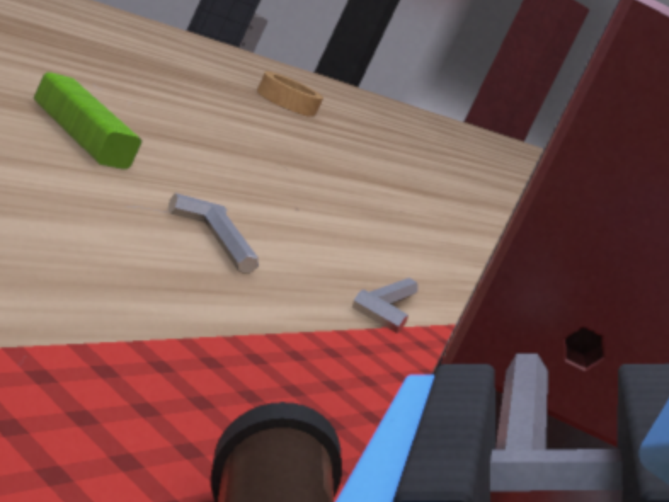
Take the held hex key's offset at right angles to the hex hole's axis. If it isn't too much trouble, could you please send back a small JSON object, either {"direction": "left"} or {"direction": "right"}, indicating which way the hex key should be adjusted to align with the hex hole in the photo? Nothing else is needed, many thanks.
{"direction": "right"}
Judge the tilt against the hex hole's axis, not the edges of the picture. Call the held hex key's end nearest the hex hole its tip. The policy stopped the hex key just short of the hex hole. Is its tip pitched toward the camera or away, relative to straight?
Its tip is pitched toward the camera.
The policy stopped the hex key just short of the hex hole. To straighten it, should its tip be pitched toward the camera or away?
Its tip should be pitched away from the camera.
